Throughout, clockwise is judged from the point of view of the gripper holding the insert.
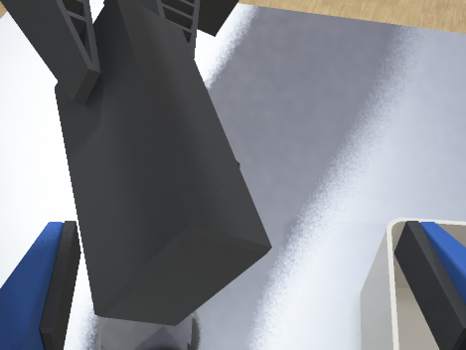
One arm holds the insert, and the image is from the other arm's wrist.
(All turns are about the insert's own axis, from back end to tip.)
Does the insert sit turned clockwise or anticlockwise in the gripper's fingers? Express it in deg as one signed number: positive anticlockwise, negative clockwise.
6
